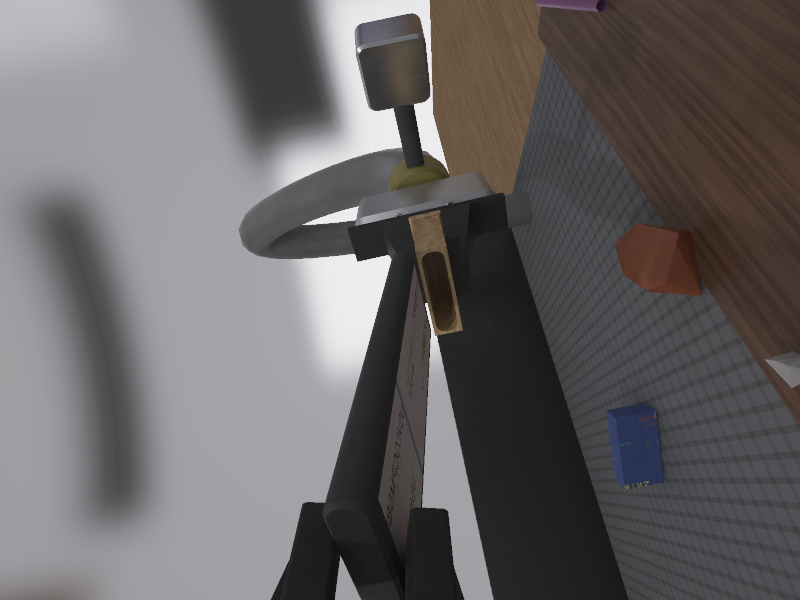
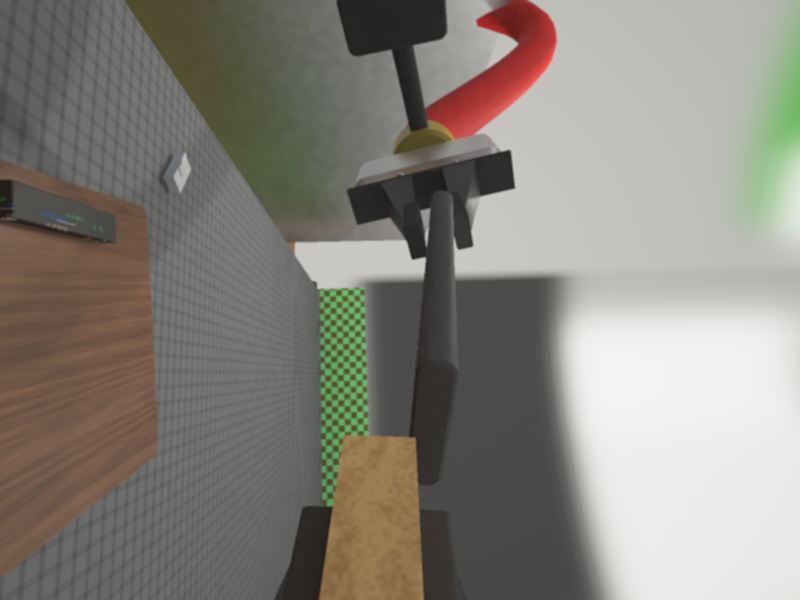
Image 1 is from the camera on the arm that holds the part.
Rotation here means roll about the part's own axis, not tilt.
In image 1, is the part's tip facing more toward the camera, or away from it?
away
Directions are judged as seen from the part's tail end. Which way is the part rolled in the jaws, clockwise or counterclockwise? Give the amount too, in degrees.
counterclockwise, 17°
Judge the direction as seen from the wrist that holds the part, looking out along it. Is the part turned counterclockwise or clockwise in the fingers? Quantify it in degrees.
counterclockwise, 17°
